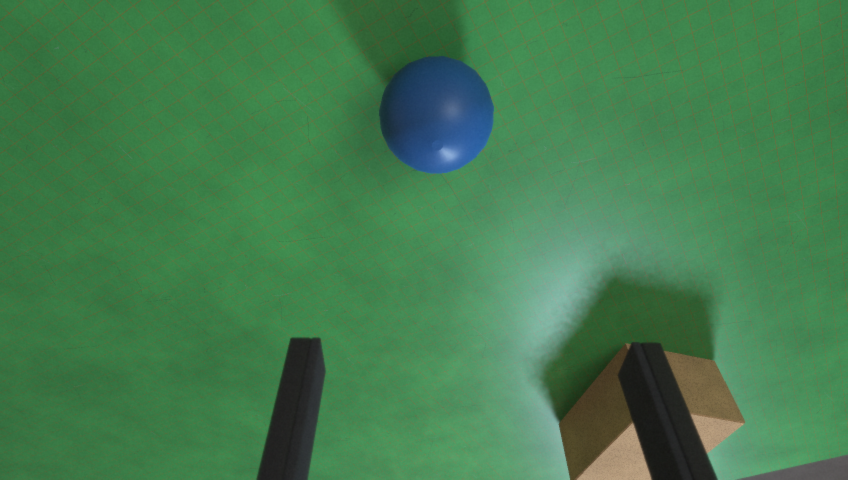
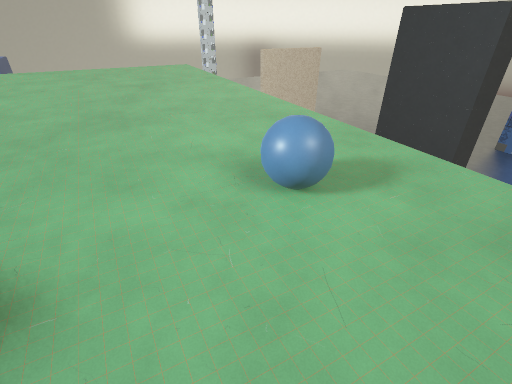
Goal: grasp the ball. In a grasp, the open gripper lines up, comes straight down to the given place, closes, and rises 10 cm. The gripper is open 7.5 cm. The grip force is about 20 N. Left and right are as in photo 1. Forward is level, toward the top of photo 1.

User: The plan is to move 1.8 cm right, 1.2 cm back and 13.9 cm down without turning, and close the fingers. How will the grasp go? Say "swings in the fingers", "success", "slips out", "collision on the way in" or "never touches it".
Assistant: collision on the way in

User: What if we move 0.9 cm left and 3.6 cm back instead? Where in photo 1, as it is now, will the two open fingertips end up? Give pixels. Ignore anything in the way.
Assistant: [306, 431] and [562, 434]

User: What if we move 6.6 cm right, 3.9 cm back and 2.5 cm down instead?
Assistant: [547, 365] and [771, 368]

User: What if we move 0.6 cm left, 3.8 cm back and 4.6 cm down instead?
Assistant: [337, 316] and [545, 319]
